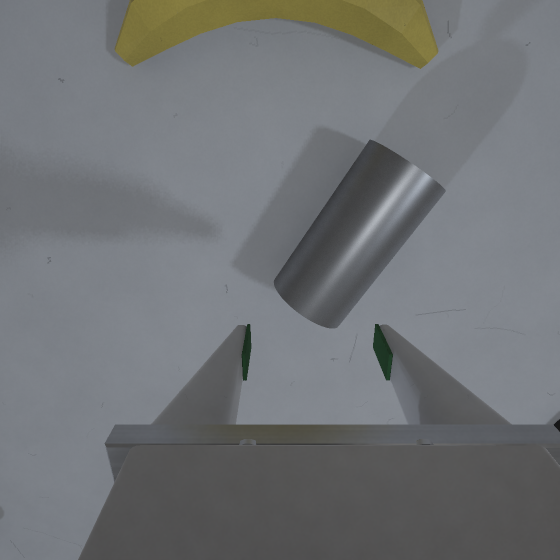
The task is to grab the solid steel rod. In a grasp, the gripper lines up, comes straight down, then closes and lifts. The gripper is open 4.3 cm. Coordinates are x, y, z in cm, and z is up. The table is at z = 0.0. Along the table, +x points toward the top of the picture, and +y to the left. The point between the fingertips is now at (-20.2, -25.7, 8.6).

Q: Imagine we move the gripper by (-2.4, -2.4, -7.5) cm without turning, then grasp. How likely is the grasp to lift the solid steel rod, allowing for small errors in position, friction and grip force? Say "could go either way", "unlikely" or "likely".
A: unlikely

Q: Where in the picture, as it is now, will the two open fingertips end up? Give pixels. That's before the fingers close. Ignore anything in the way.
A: (306, 303) and (383, 303)
